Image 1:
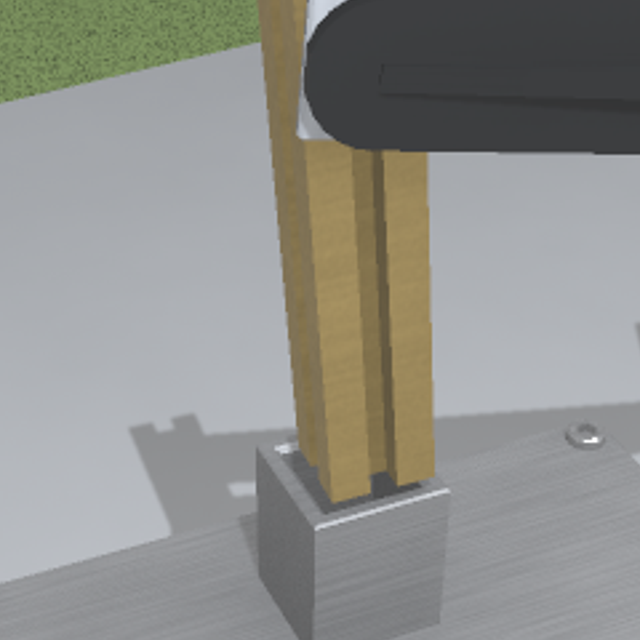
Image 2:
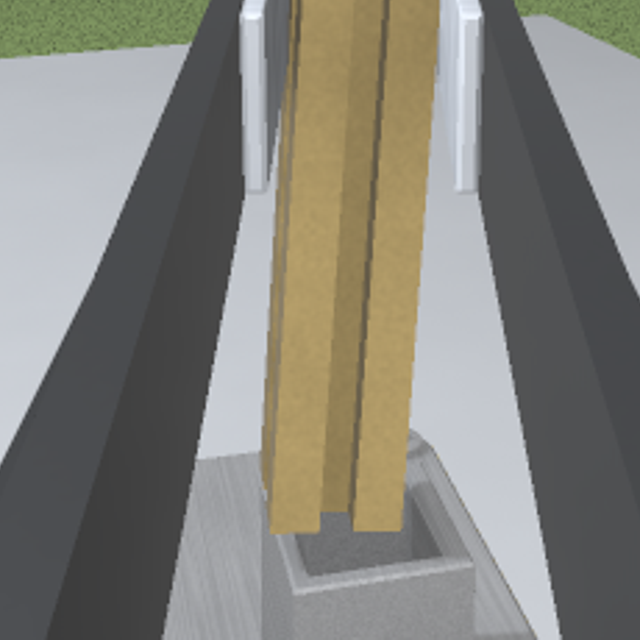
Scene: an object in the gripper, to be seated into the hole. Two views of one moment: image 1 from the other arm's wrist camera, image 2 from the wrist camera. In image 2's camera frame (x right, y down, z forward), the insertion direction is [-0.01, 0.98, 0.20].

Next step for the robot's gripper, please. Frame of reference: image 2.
Swing the object's back end 3.3 degrees left and 3.9 degrees to the near side, pivoting on its leading end. Twist it 5.6 degrees counterclockwise, as seen from its back end. Move the object 4.3 mm right and 1.0 mm to the far side. Then push it straight in.
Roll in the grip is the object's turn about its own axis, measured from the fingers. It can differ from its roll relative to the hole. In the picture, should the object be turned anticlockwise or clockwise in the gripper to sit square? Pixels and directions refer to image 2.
clockwise
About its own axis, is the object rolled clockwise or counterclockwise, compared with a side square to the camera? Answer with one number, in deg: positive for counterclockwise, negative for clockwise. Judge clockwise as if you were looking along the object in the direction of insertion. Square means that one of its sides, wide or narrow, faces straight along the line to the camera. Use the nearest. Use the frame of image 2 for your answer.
9.3
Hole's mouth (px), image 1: (351, 465)
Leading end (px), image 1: (365, 461)
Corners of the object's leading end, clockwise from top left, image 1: (298, 446), (396, 421), (434, 476), (332, 503)
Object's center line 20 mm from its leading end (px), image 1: (358, 336)
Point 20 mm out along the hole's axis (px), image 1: (355, 348)
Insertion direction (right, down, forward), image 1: [0.00, 0.72, 0.69]
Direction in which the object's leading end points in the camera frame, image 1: [0.08, 0.75, 0.66]
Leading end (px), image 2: (327, 496)
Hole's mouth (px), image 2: (363, 521)
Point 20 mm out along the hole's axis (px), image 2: (364, 368)
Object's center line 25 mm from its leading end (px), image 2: (341, 295)
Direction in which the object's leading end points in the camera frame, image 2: [-0.07, 0.99, 0.14]
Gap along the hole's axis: 3.9 mm
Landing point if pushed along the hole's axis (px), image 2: (327, 526)
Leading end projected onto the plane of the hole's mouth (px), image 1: (364, 483)
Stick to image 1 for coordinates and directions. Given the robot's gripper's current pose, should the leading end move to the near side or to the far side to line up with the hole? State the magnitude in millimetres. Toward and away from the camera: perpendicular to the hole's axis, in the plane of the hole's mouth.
3.9 mm to the far side
